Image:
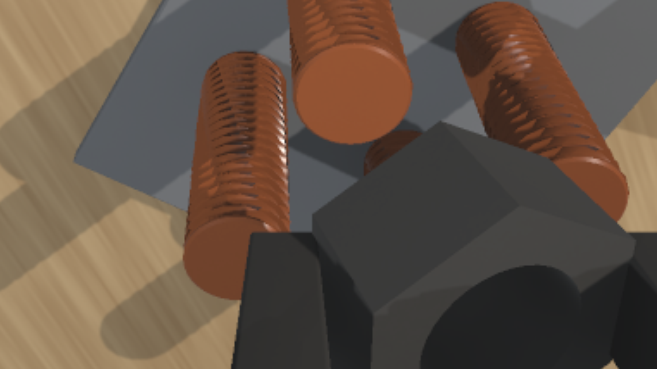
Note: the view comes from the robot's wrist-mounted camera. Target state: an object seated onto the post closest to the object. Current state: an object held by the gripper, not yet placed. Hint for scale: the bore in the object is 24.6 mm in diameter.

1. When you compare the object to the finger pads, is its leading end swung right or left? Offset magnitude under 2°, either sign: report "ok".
Left

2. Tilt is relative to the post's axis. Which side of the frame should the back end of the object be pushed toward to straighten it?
Left

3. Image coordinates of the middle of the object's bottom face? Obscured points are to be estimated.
(429, 243)

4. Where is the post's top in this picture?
(352, 97)

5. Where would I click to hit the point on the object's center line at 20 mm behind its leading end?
(500, 337)

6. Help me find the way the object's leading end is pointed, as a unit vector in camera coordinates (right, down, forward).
[-0.33, -0.42, 0.85]

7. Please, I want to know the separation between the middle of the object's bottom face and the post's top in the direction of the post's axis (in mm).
44.1 mm

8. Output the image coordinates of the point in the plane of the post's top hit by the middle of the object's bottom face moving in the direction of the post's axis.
(394, 89)
